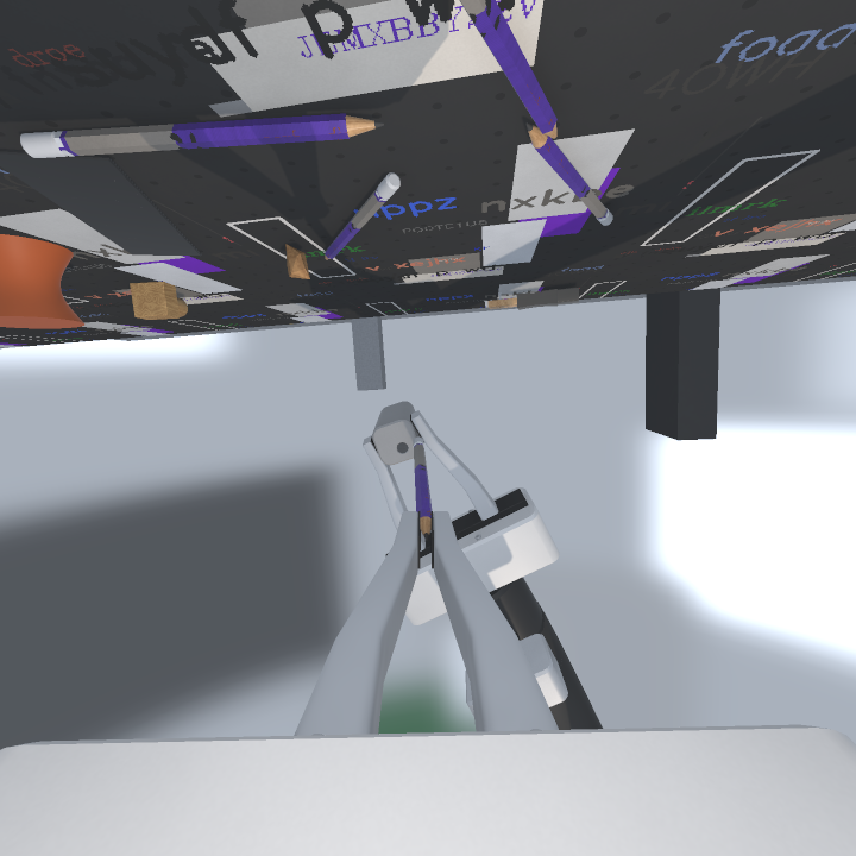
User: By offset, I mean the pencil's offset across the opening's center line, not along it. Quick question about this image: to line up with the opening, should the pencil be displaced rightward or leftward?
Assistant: It should be displaced leftward.
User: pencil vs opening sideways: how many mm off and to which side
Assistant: 10.7 mm, right
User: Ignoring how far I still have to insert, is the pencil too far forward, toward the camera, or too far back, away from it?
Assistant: It's too far forward.
